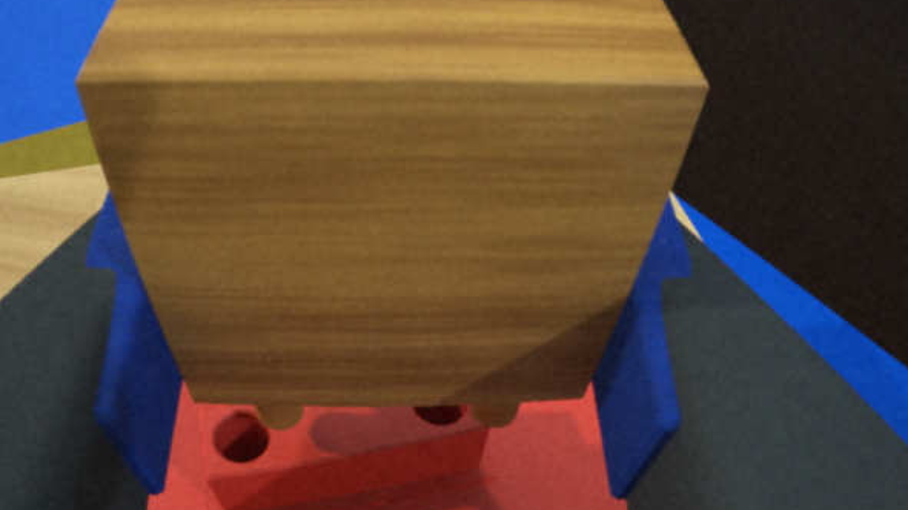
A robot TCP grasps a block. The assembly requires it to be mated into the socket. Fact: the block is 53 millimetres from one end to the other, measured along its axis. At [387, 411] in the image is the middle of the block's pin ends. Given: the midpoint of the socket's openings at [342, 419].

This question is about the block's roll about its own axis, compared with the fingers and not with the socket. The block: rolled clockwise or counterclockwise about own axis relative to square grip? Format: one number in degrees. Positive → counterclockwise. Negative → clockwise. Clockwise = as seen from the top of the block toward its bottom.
1
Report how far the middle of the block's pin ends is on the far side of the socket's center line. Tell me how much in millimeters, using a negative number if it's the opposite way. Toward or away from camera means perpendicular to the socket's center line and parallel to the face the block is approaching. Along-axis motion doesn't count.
-1.3
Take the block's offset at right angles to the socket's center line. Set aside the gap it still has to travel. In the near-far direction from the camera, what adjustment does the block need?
Move it farther from the camera.
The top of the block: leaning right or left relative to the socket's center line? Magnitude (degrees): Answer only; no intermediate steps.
0 degrees
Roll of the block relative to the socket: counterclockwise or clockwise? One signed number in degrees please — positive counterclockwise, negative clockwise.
-12
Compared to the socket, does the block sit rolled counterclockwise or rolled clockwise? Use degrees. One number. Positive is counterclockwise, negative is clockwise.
-12
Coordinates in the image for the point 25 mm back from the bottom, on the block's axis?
[388, 286]
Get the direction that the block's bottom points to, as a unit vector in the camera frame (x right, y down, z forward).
[-0.06, 0.73, 0.68]
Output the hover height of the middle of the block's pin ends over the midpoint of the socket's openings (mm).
4.4
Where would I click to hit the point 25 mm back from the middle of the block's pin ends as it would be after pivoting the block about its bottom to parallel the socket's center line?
[389, 285]
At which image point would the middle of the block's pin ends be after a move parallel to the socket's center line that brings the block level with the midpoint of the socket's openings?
[387, 428]
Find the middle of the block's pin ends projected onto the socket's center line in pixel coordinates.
[340, 403]
